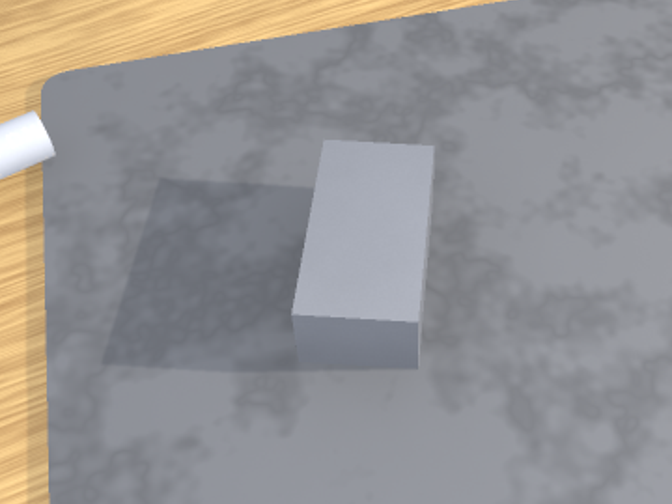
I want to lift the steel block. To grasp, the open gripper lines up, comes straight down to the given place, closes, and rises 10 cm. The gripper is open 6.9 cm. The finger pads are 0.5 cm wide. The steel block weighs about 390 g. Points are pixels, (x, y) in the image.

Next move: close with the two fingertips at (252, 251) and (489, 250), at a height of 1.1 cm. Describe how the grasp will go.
It's held firmly, and lifts cleanly.
